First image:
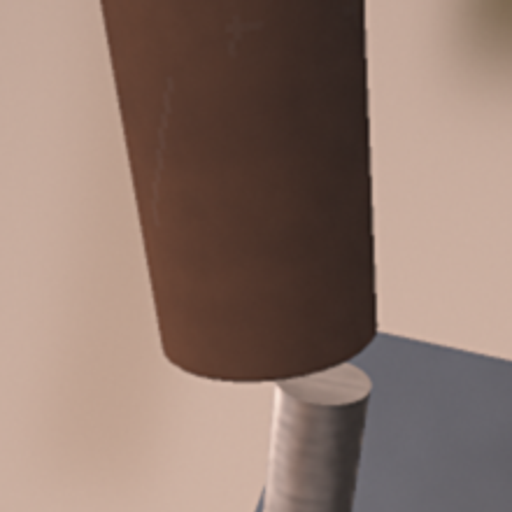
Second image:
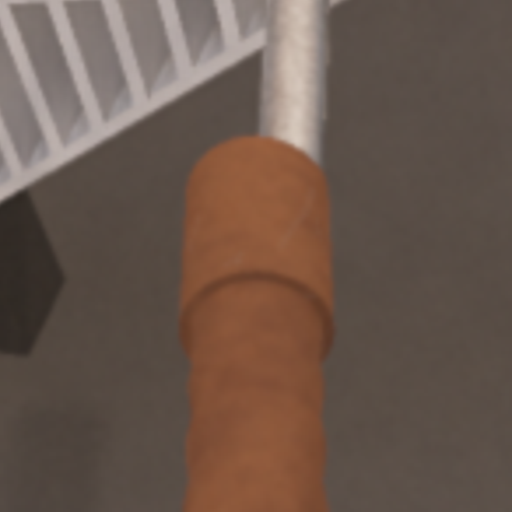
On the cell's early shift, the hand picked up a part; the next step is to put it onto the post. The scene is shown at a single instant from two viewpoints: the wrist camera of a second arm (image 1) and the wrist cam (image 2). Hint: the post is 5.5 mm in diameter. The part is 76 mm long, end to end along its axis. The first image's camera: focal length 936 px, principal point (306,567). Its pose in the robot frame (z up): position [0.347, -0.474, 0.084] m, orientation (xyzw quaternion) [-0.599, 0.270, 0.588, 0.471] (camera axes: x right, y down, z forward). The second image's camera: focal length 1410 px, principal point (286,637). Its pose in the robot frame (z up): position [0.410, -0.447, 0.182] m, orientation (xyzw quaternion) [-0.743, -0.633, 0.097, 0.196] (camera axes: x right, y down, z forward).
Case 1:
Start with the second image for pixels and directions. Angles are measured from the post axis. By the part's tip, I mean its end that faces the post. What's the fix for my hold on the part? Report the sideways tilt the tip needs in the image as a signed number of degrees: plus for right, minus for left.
2°
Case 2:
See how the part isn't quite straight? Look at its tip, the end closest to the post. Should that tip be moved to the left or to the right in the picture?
Right
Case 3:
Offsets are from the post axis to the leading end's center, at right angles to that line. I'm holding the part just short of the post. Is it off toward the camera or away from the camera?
It's off toward the camera.
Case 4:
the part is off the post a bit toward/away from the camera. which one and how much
toward, 2.6 mm
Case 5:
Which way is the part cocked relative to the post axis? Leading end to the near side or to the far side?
far side
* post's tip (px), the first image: (322,380)
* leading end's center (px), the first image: (270,340)
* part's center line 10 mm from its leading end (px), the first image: (247,132)
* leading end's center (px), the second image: (257,196)
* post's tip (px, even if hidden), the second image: (289,191)
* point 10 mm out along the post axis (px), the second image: (284,289)
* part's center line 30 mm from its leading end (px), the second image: (255,478)
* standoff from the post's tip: 3.1 mm
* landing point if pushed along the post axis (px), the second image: (259,166)
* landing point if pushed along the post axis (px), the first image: (266,392)
